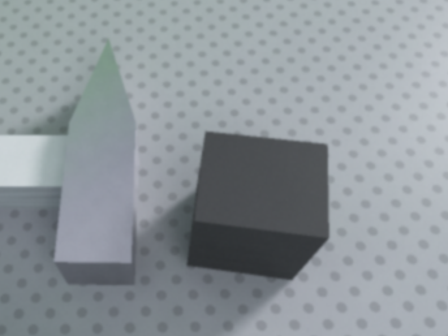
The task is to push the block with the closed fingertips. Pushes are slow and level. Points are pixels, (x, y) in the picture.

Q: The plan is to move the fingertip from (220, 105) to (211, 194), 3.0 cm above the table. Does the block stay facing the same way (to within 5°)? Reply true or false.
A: false
